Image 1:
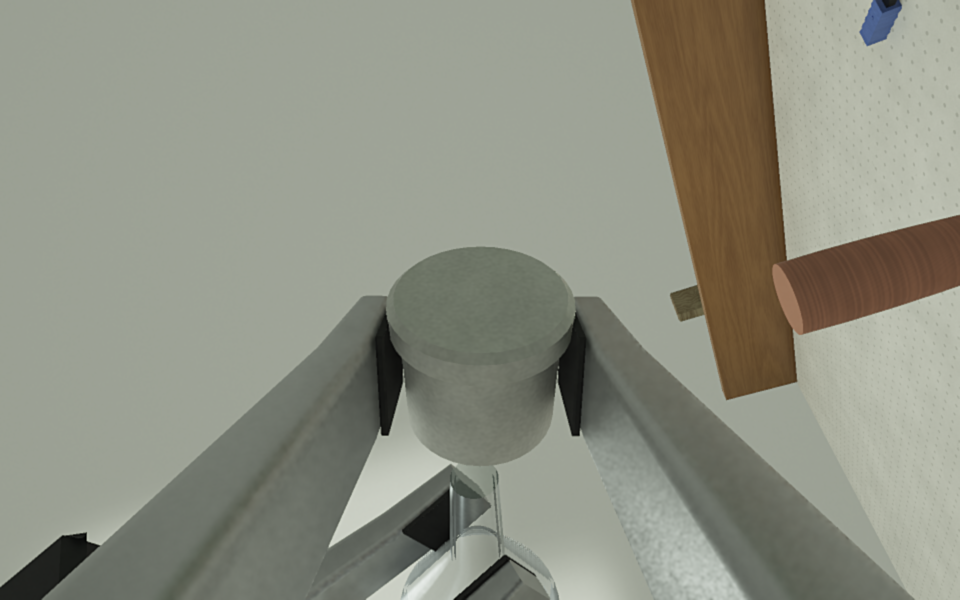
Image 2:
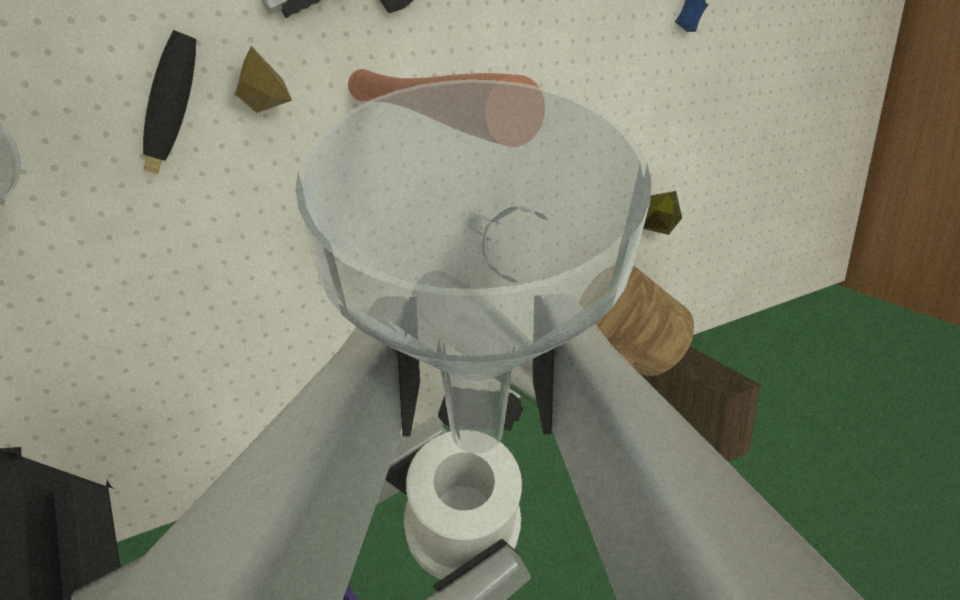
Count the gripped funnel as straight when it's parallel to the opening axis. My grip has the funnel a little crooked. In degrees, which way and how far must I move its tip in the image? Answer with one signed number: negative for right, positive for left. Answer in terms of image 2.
2°
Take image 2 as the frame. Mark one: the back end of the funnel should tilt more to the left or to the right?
right
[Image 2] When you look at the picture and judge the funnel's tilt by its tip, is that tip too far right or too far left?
The tip is too far right.
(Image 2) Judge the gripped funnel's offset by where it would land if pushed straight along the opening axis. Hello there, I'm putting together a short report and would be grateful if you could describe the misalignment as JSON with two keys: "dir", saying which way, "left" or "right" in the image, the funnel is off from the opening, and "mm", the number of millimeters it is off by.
{"dir": "right", "mm": 1.9}
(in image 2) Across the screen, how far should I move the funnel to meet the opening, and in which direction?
1.9 mm to the left
